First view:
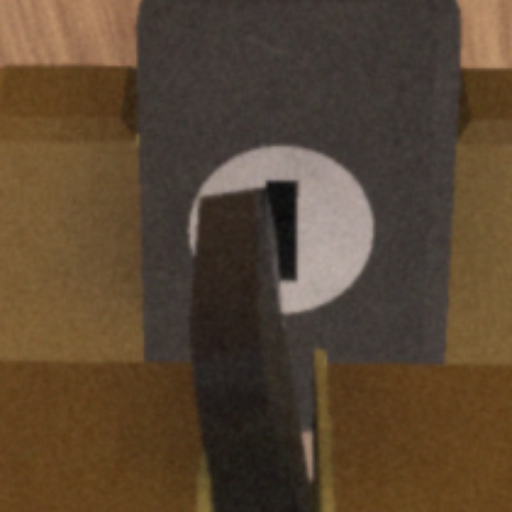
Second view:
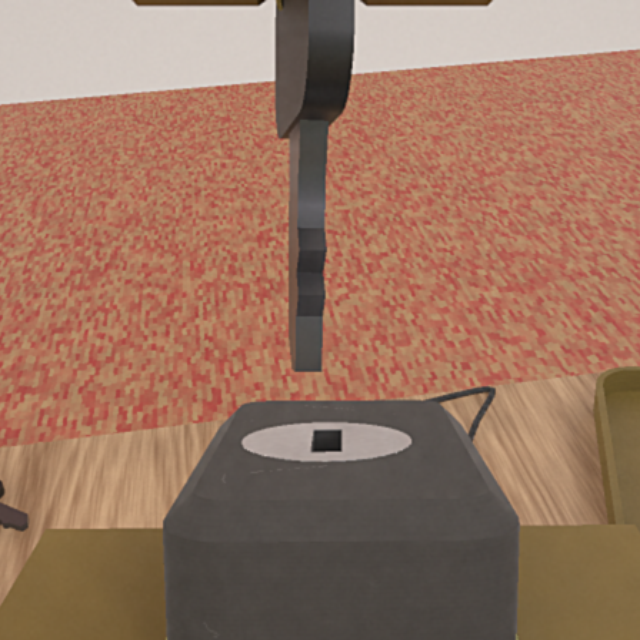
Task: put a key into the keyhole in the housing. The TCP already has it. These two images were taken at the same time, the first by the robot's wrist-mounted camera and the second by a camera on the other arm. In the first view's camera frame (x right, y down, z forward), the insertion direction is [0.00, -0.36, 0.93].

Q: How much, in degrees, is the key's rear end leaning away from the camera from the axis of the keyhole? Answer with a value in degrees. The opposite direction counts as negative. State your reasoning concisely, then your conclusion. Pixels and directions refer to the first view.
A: Tip at [258, 227]
30 mm back along its center line: [262, 424]
If it were straight, that would be at [253, 445]
The difference has a component of 20.7 px closer to the camera
At about 14.97 px/mm, that's 20.7 / 14.97 = 1.4 mm
Its rear end leans asin(1.4 / 30) = 3° that way, so its tip points farther from the camera
So: -3
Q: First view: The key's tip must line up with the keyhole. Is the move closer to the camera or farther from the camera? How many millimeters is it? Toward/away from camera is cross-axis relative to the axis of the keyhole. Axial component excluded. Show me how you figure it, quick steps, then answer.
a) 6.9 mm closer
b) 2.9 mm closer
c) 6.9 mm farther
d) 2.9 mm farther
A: The first view: tip at [258, 227], keyhole at [281, 231]
The second view: tip at [306, 370], keyhole at [326, 440]
Let g be the gap along the axis, d the offset away from the first view's camera, and s the offset to the right in the first view
s ≈ -1.8 mm
In the first view it looks -0.3 mm out along the axis: 0.42 g + 0.91 d + 0.02 s = -0.3
In the second view it looks 6.2 mm out along the axis: 0.97 g - 0.23 d = 6.2
Solving: g = 5.7 mm, d = -2.9 mm
So: d
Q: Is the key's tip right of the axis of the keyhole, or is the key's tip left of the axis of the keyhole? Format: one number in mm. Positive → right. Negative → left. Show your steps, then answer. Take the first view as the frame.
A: Tip at [258, 227], keyhole at [281, 231]
Gap along the axis ≈ 5.7 mm
Pushed straight in, it lands at [258, 197]
Its miss has a component of 22.4 px left
Scale that way ≈ 12.62 px/mm
Offset = 22.4 / 12.62 = 1.8 mm
So: -1.8
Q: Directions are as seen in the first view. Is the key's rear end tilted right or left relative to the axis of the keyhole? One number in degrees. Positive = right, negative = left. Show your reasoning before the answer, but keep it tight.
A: Tip at [258, 227]
30 mm back along its center line: [262, 424]
If it were straight, that would be at [253, 445]
The difference has a component of 9.0 px right
At about 17.33 px/mm, that's 9.0 / 17.33 = 0.5 mm
Its rear end leans asin(0.5 / 30) = 1° that way, so its tip points left
So: 1
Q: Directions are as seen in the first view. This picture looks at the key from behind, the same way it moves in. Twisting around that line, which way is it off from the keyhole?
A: Counterclockwise.
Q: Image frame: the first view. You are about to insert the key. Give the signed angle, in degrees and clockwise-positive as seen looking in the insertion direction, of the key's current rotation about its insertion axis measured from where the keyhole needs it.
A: -9°
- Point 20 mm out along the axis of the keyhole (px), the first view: [282, 355]
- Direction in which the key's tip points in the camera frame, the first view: [-0.01, -0.31, 0.95]
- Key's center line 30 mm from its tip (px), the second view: [309, 18]
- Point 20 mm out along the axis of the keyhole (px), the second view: [325, 205]
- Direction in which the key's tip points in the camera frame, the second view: [-0.01, 0.99, 0.12]
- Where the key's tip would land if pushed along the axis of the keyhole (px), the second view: [307, 433]
